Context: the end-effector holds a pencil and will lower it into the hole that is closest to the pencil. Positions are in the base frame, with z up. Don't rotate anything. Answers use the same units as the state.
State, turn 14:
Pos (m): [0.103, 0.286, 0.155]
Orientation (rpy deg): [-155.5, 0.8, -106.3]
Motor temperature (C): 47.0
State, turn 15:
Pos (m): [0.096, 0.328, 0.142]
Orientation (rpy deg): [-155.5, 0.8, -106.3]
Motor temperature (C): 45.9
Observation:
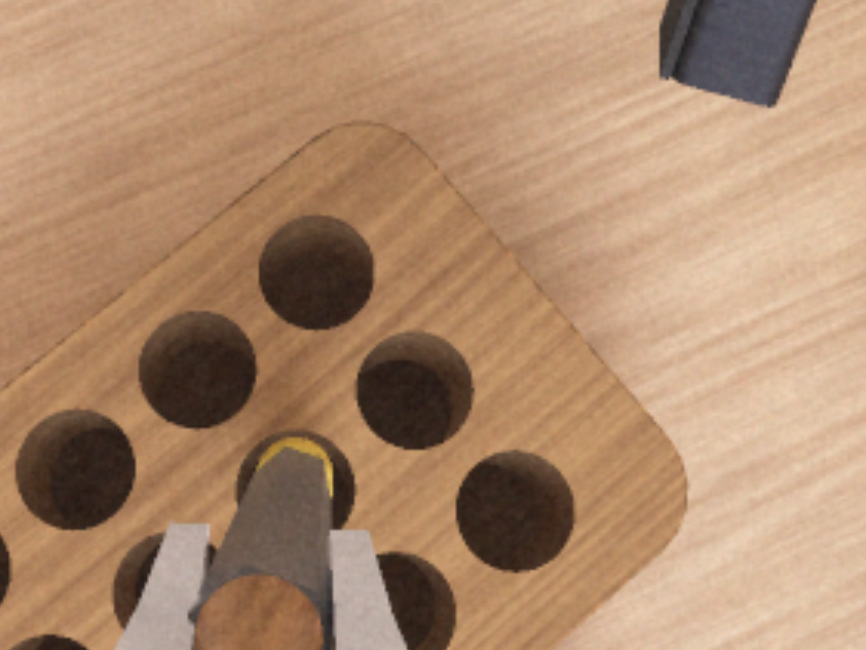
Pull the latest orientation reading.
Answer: [-155.5, 0.8, -106.3]

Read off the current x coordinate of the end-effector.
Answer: 0.096

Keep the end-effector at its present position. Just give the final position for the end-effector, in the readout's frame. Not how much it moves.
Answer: [0.096, 0.328, 0.142]
